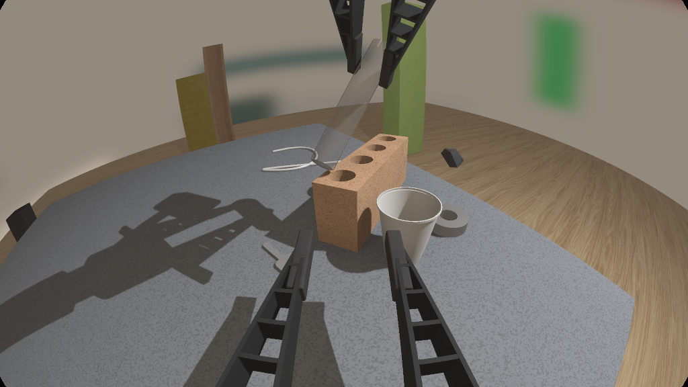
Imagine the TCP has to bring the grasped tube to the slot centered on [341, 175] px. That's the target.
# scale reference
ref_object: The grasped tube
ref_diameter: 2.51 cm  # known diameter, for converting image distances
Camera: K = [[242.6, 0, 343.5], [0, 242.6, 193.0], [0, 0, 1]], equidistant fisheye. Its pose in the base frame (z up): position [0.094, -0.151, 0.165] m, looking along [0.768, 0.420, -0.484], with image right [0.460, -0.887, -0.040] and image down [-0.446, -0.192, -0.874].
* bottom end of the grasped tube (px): (322, 164)
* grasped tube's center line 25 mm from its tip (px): (333, 141)
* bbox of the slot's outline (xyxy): [328, 169, 355, 181]
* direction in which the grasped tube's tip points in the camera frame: [-0.45, 0.85, 0.26]
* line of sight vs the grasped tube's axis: 78°
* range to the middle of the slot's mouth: 23.2 cm
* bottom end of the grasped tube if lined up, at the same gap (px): (341, 166)
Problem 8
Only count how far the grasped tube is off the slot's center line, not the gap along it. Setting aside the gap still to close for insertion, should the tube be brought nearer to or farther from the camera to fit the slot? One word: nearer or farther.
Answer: nearer
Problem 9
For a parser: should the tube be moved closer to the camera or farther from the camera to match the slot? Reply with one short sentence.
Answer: It should be moved closer to the camera.
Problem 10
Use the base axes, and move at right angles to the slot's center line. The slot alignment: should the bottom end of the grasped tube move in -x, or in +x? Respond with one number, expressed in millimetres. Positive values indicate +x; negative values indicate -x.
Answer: 2.8
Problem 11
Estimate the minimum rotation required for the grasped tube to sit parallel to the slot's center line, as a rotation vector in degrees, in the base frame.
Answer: [-21, -23, 0]
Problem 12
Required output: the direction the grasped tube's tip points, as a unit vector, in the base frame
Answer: [-0.39, 0.35, -0.85]
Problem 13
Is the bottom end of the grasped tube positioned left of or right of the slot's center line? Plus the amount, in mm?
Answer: left, 18.3 mm
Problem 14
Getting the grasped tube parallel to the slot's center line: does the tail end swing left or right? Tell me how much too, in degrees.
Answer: left, 30°
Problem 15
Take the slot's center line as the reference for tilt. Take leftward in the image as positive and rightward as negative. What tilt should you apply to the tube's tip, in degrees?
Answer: -30°
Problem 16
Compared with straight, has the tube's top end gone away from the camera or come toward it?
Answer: Away
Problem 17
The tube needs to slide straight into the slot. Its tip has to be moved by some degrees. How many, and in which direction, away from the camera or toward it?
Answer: 10 degrees, away from the camera.
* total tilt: 31°
